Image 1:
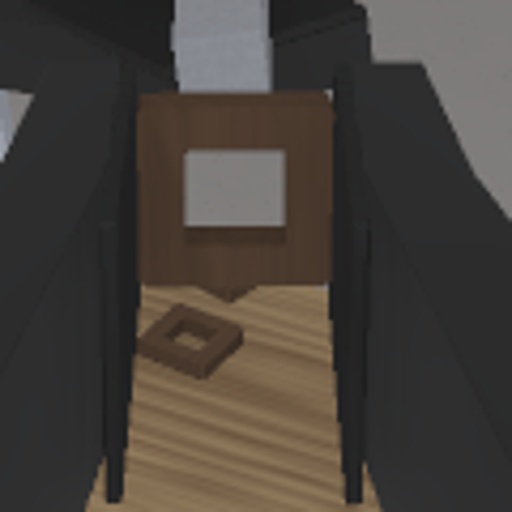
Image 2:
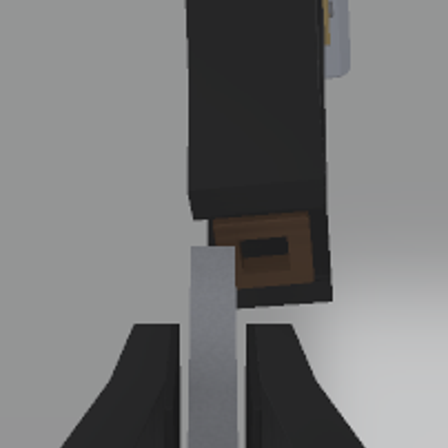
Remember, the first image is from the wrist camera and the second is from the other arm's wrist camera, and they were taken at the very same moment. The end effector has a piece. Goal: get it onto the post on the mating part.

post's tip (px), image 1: (222,77)
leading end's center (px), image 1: (234,180)
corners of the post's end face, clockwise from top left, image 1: (172,40), (261,29), (272,113), (184,124)
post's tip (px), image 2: (212,261)
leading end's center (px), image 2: (264,255)
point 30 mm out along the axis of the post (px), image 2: (212,144)
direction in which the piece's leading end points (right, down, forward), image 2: [0.00, 0.79, -0.61]
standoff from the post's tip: 1 mm
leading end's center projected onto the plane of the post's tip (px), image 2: (264,260)
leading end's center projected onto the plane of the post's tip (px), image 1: (234,175)
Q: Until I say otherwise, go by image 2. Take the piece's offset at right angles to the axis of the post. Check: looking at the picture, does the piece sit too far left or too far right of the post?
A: Too far right
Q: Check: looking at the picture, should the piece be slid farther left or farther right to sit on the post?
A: Farther left
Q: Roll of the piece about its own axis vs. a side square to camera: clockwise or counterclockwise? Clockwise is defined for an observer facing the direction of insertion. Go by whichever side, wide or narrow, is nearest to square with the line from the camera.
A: clockwise
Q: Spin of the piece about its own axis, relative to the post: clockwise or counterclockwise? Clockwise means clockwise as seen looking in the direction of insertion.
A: clockwise
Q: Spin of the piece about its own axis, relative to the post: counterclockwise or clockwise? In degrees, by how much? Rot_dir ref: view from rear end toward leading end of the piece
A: 7 degrees clockwise
